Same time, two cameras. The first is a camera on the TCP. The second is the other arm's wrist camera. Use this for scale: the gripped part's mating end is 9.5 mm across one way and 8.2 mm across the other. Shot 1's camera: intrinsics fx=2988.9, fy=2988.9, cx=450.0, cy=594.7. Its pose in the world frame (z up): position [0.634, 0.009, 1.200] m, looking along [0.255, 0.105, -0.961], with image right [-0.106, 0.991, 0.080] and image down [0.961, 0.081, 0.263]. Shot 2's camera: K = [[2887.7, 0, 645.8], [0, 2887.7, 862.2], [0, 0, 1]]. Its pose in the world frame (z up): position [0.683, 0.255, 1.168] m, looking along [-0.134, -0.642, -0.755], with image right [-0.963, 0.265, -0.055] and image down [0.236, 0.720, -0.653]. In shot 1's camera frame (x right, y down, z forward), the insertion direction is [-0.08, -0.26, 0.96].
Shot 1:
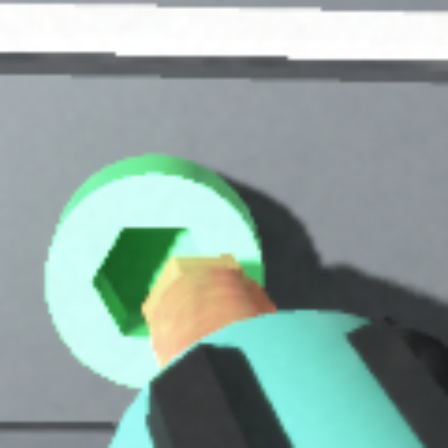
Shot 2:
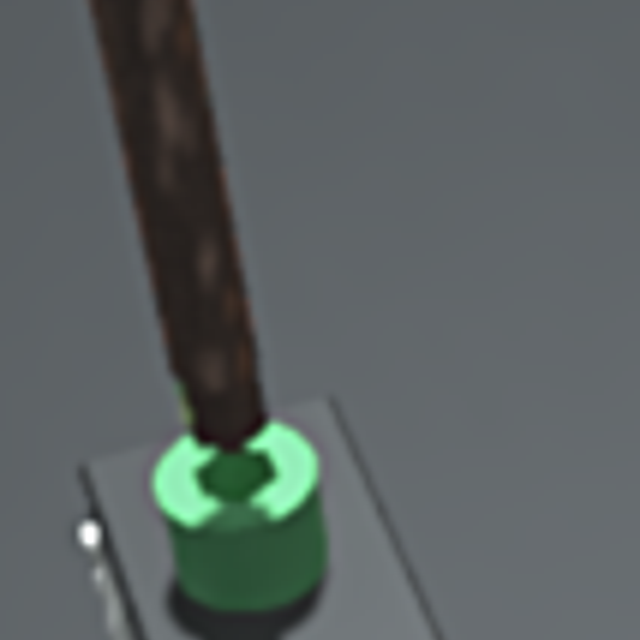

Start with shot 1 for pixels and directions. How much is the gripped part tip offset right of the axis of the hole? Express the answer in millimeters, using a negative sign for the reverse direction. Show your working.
Tip at (202, 306), hole at (155, 282)
Gap along the axis ≈ 9.6 mm
Pushed straight in, it lands at (202, 286)
Its miss has a component of 47.1 px right
Scale that way ≈ 12.43 px/mm
Offset = 47.1 / 12.43 = 3.8 mm
Answer: 3.8
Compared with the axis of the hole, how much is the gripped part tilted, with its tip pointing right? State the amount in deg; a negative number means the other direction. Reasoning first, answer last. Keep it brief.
Tip at (202, 306)
30 mm back along its center line: (240, 382)
If it were straight, that would be at (202, 381)
The difference has a component of 37.3 px right
At about 14.71 px/mm, that's 37.3 / 14.71 = 2.5 mm
Its rear end leans asin(2.5 / 30) = 5° that way, so its tip points left
Answer: -5
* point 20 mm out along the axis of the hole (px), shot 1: (151, 326)
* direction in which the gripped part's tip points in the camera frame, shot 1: [-0.16, -0.27, 0.95]
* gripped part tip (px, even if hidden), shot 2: (227, 428)
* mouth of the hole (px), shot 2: (235, 474)
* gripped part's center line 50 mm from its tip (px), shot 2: (149, 43)
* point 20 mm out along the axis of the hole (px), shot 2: (204, 330)
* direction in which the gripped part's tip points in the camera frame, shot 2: [0.03, 0.59, 0.81]
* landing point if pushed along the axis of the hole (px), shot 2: (242, 496)
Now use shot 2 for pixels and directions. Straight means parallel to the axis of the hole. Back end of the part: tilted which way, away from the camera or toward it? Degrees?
Toward the camera, 5°
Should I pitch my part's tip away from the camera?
No.
